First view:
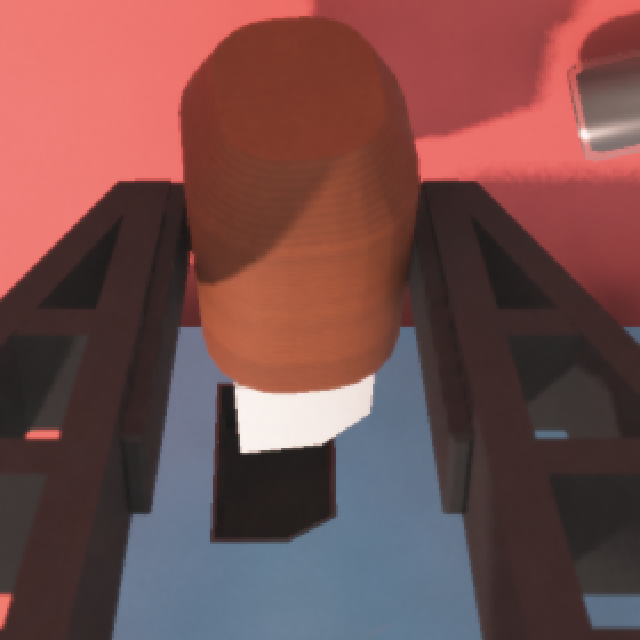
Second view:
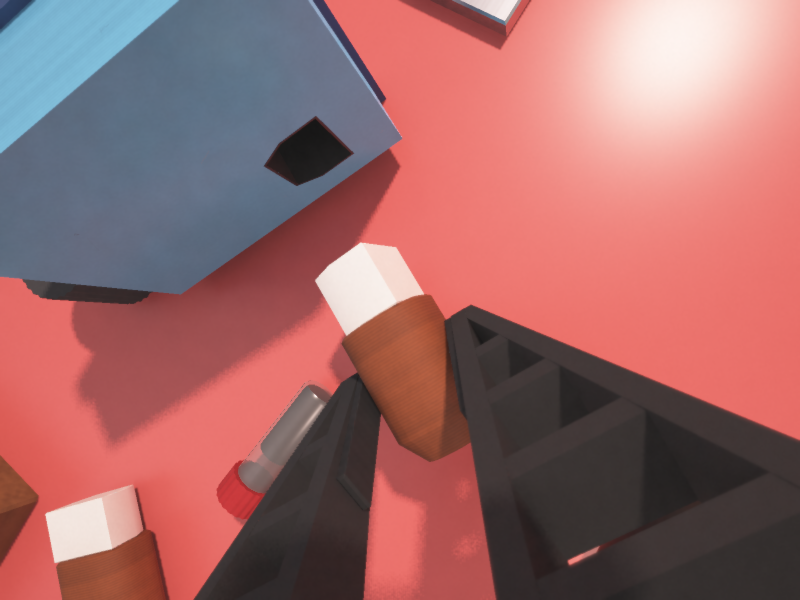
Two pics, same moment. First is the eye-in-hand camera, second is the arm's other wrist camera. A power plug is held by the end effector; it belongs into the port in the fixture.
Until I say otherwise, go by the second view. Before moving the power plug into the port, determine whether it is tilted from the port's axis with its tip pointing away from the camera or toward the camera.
toward
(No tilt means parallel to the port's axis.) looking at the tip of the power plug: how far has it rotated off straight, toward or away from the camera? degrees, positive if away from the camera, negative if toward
-4°
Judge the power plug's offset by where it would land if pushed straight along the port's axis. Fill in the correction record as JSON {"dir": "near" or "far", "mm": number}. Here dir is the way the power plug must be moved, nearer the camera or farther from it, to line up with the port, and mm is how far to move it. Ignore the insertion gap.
{"dir": "near", "mm": 1.2}
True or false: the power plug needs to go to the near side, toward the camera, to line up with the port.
True
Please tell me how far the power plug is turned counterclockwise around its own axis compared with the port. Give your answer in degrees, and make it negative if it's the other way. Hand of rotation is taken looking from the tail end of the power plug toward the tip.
+7
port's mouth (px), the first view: [274, 459]
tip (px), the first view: [297, 363]
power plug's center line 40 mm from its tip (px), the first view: [297, 110]
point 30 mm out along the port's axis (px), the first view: [269, 351]
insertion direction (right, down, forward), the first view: [0.00, 0.55, 0.83]
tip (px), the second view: [354, 262]
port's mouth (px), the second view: [308, 156]
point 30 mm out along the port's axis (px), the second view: [373, 270]
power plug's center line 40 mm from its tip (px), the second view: [451, 427]
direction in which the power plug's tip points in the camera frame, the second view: [-0.51, -0.85, 0.12]
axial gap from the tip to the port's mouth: 25.9 mm
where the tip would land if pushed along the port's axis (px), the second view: [299, 165]
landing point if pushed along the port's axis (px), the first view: [297, 455]
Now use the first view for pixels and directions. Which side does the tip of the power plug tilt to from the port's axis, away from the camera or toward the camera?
toward
